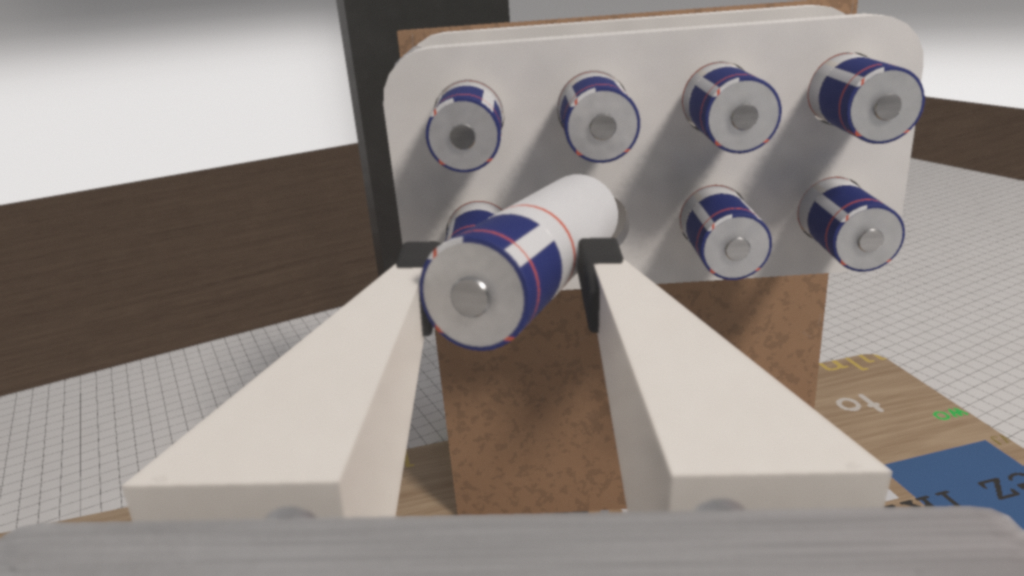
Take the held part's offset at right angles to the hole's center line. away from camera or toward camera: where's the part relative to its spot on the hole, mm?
toward camera, 18.3 mm
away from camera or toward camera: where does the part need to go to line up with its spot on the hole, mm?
away from camera, 18.3 mm
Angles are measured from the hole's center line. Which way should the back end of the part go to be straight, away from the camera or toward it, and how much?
Away from the camera, 12 degrees.
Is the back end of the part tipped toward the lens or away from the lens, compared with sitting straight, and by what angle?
Toward the lens, 12°
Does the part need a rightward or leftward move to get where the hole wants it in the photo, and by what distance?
Rightward, 3.3 mm
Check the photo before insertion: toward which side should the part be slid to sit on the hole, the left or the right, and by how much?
The right, 3.3 mm
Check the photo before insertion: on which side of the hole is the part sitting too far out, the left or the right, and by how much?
The left, 3.3 mm
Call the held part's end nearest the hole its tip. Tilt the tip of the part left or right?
Left
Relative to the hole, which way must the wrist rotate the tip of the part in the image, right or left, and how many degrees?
Left, 16 degrees
